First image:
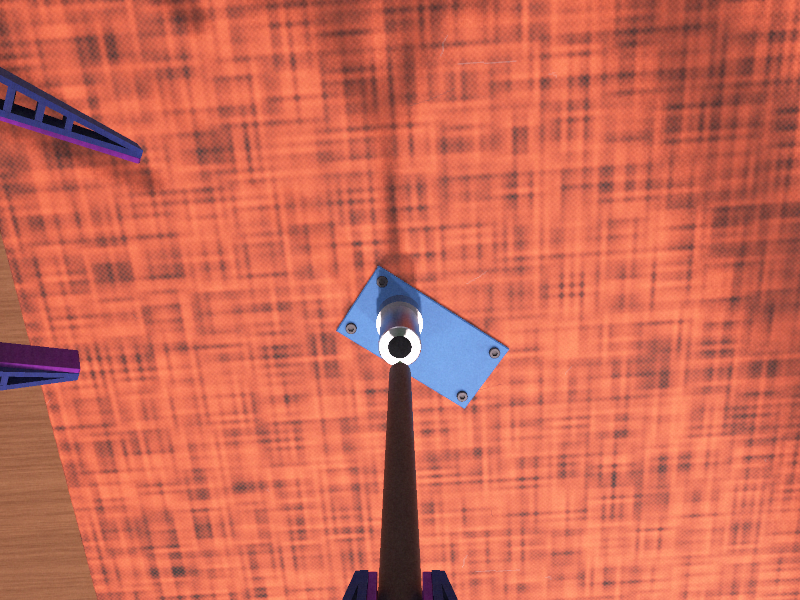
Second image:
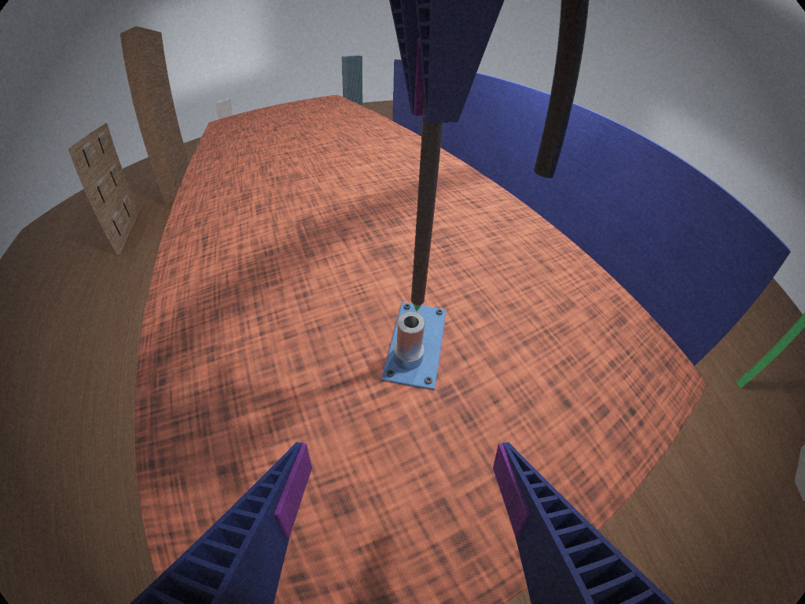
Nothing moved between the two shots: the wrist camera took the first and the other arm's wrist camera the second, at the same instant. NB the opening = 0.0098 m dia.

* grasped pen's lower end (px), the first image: [400, 361]
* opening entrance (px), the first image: [399, 347]
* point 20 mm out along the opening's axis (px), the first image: [400, 365]
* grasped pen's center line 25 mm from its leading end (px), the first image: [400, 387]
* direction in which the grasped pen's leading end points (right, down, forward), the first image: [0.00, -0.25, 0.97]
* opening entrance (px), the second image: [411, 321]
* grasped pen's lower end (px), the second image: [416, 312]
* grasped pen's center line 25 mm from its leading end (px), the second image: [419, 283]
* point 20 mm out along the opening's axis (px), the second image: [413, 300]
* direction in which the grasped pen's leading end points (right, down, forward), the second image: [-0.03, 0.67, 0.74]
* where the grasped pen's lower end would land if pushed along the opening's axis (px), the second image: [415, 320]
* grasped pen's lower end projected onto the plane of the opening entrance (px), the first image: [399, 354]

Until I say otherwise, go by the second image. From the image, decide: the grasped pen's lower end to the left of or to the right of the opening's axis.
right

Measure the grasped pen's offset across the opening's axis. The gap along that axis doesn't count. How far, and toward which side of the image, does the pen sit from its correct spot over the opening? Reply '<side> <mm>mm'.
right 2.6mm

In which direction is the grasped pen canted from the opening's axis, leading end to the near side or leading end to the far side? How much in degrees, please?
0 degrees

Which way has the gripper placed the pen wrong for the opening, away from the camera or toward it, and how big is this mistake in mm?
Away from the camera, 1.4 mm.

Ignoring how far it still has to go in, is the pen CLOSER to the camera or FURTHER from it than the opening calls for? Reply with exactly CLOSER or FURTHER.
FURTHER
